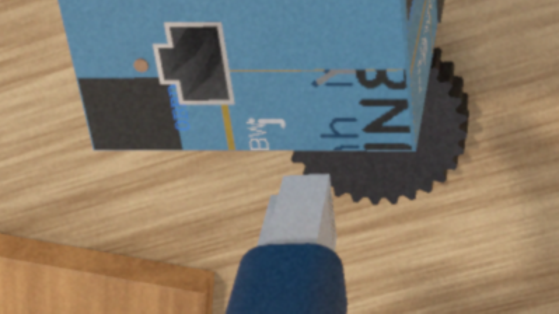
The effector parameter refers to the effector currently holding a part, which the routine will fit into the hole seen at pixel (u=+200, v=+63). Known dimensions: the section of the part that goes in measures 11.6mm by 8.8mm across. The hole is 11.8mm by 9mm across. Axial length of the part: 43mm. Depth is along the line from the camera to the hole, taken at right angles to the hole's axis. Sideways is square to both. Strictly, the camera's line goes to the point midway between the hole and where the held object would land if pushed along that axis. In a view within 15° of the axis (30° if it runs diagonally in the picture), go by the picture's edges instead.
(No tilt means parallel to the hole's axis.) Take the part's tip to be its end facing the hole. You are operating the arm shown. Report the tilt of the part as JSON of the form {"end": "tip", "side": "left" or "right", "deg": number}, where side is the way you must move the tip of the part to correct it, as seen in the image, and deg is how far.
{"end": "tip", "side": "right", "deg": 4}

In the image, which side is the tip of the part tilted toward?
Left

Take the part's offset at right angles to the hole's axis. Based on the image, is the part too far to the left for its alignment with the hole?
No

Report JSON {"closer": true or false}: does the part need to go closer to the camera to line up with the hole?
{"closer": true}
